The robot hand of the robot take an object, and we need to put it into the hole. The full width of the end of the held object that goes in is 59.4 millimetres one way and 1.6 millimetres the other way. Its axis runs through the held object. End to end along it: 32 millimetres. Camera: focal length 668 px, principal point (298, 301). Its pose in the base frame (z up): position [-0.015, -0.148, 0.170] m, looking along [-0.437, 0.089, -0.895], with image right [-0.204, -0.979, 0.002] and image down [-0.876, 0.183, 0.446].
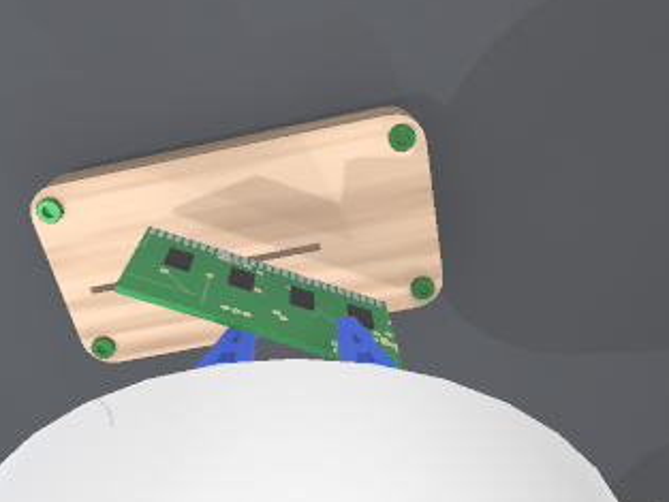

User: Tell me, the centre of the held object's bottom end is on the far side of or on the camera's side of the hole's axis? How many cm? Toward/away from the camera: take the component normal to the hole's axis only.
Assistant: Camera's side, 0.7 cm

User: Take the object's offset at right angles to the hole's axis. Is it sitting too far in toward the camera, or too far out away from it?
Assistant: Too far in toward the camera

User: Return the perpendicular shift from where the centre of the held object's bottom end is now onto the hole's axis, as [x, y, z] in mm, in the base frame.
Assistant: [-0.1, 17.3, 0.0]

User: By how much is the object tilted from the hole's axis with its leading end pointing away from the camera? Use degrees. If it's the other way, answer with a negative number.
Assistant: 0

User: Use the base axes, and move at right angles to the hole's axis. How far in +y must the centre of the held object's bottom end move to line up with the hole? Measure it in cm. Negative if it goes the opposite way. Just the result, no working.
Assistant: 1.7

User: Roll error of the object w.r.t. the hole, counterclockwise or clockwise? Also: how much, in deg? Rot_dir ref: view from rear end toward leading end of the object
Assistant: Clockwise, 31 deg

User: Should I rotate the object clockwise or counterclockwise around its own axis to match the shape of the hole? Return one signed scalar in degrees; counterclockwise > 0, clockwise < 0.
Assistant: 31

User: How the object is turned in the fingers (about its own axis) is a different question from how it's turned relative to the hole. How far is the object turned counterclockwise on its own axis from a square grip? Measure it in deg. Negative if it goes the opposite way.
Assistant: -19

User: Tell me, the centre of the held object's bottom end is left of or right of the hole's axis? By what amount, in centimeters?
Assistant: Right, 1.6 cm

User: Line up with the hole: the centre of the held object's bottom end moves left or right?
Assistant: Left

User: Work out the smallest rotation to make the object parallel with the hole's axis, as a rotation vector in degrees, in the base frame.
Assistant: [0, 0, 0]
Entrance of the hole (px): (203, 268)
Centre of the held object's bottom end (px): (269, 267)
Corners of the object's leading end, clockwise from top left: (153, 226), (381, 300), (379, 306), (151, 233)
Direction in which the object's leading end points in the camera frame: [0.00, -0.45, 0.89]
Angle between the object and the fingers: 7 deg
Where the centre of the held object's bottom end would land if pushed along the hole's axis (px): (270, 255)
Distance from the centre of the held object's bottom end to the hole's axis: 1.7 cm
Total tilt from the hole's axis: 0 deg
